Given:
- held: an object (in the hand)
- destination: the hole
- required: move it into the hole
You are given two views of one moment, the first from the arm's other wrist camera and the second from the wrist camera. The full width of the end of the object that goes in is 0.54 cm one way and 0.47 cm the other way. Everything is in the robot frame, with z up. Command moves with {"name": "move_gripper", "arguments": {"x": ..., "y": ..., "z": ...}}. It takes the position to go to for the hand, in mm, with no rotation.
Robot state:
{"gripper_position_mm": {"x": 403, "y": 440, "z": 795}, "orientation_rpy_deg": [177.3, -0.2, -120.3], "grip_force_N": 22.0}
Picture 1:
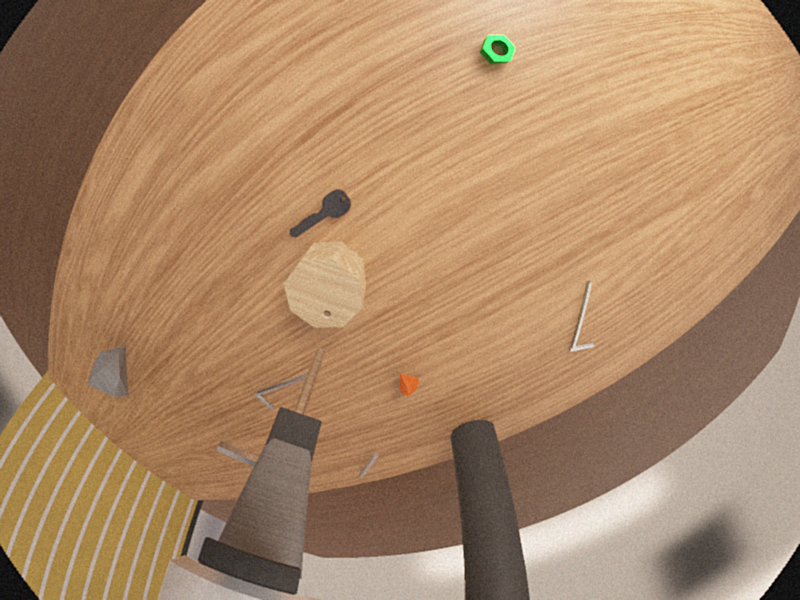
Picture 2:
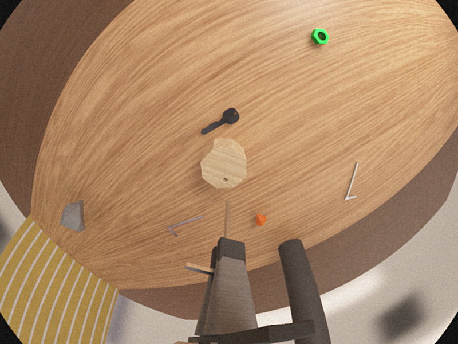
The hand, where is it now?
{"x": 403, "y": 440, "z": 795}
